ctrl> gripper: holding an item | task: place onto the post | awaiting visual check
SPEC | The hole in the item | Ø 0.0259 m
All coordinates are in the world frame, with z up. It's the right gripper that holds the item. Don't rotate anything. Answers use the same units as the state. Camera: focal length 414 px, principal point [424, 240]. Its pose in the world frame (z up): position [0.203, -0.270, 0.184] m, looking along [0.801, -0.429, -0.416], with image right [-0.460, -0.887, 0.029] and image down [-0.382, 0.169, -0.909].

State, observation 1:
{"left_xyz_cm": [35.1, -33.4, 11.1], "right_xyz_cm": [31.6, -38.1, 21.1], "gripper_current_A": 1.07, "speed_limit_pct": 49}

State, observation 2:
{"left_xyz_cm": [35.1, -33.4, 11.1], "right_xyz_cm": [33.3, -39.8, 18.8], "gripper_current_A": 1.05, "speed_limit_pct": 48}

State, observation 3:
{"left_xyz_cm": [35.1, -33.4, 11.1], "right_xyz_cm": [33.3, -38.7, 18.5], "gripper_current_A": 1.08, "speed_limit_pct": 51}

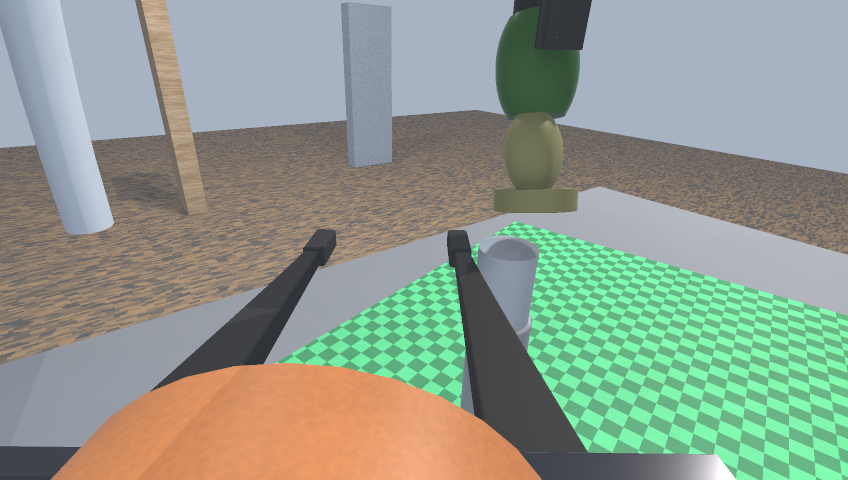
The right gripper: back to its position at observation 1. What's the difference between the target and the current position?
[-1.7, 0.6, 2.6]

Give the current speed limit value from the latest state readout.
51%

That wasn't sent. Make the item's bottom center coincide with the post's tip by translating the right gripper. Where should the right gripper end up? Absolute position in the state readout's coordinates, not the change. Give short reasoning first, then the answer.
Now at [33.3, -38.7, 18.5]
Move by [0.2, 0.9, -1.5]
x: 33.3 + 0.2 = 33.5
y: -38.7 + 0.9 = -37.8
z: 18.5 - 1.5 = 17.0
Final answer: [33.5, -37.8, 17.0]

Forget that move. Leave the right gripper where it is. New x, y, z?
[33.3, -38.7, 18.5]
